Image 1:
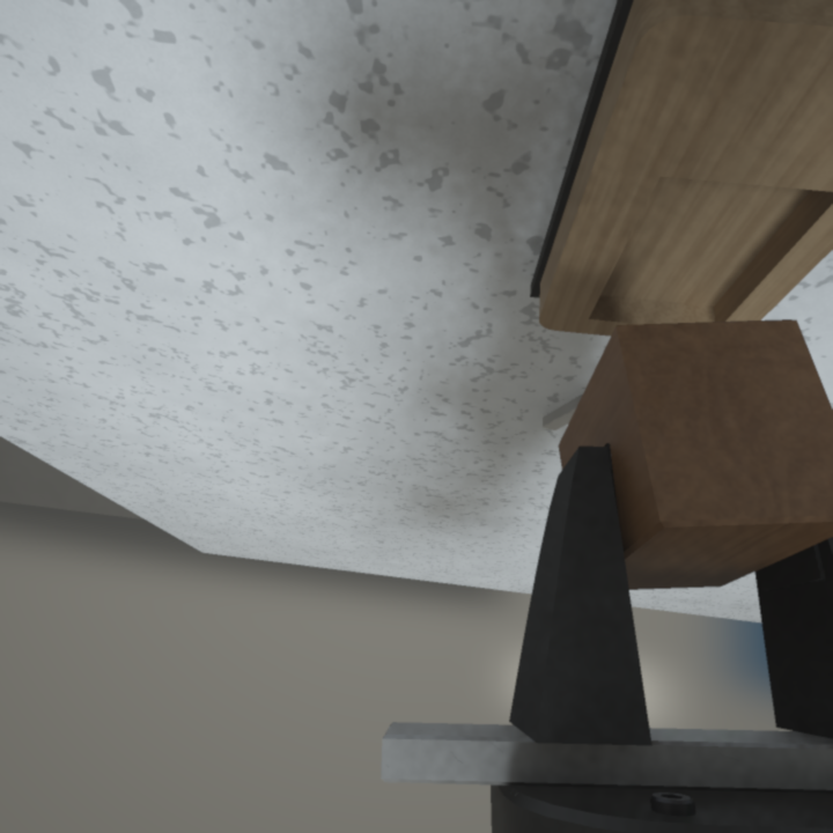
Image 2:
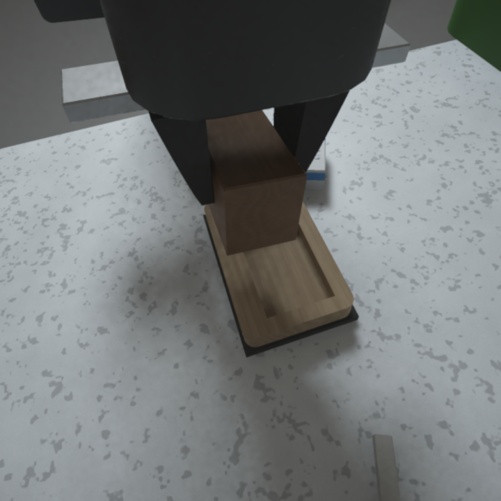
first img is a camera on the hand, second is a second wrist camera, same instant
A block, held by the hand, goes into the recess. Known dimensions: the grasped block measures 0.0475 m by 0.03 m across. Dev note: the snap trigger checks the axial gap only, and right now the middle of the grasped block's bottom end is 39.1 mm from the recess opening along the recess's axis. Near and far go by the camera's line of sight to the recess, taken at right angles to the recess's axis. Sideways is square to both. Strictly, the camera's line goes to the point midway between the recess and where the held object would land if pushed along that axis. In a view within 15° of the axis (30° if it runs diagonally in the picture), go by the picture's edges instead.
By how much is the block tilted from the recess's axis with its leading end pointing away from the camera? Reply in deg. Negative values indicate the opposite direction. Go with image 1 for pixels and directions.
0.9
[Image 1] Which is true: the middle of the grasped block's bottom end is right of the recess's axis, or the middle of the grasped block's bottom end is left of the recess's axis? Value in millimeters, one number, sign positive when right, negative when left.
-8.9
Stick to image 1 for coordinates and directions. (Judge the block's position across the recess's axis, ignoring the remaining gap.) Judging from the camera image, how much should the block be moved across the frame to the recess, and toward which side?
8.9 mm toward the right
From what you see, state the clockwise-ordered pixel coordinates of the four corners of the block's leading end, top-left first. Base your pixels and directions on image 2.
(202, 185), (258, 175), (293, 240), (228, 255)
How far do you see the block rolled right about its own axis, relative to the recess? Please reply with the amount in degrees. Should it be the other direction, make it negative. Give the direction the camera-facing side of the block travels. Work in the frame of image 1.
-1.0
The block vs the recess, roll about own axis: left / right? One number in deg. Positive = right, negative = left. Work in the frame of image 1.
-1.0
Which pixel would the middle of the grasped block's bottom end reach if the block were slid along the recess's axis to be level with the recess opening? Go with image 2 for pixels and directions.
(252, 257)
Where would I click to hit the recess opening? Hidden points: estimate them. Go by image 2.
(282, 263)
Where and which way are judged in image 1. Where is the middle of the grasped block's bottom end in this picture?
(655, 390)
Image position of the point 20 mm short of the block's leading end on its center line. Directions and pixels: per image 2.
(245, 175)
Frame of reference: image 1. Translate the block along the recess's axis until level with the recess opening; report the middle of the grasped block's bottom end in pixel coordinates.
(648, 235)
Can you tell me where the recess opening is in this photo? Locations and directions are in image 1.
(692, 267)
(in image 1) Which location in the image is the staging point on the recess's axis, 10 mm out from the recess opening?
(695, 302)
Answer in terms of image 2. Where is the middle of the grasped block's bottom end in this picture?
(244, 211)
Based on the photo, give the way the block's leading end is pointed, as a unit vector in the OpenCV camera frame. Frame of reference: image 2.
[-0.02, 0.65, 0.76]
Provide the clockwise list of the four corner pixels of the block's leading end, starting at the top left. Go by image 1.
(618, 325), (789, 319), (682, 437), (561, 441)
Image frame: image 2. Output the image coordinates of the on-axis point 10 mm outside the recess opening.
(282, 253)
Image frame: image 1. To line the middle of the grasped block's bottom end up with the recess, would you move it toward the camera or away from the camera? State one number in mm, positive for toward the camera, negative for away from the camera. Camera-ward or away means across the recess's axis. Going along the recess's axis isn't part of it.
-14.3
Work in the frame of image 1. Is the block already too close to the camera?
Yes
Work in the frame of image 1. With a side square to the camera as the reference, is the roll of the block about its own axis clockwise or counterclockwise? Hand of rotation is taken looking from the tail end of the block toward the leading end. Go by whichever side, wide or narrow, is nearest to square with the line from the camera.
clockwise
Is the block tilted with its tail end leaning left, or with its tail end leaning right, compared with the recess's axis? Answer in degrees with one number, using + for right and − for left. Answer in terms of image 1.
9.6
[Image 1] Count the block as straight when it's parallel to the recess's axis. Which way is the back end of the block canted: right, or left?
It's canted right.
